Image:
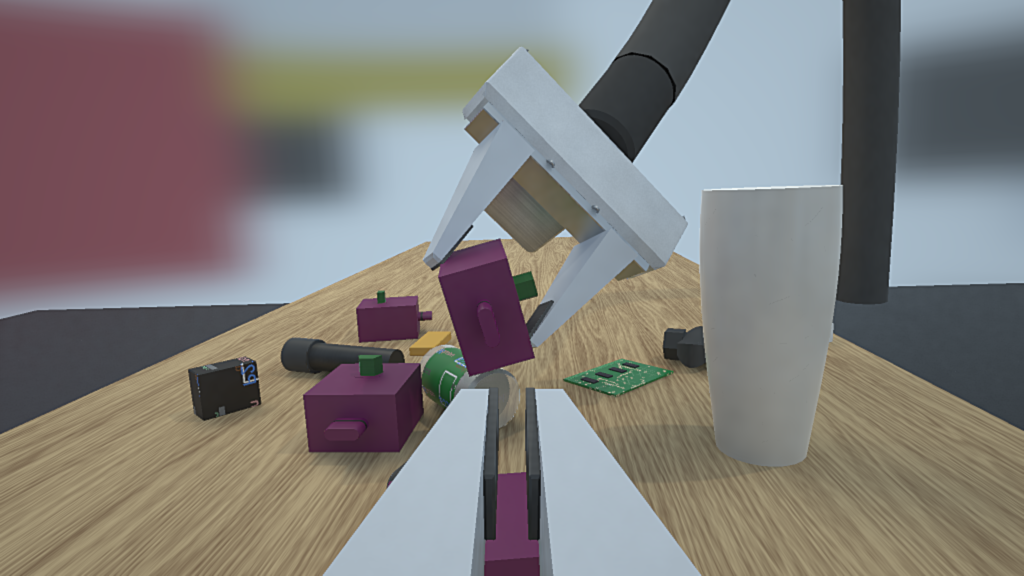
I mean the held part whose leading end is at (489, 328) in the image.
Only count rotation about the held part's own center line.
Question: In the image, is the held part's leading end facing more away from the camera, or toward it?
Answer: Toward

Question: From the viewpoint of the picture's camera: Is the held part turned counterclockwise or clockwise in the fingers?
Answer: Clockwise

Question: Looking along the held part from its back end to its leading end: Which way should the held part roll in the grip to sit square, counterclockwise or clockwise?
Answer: Clockwise
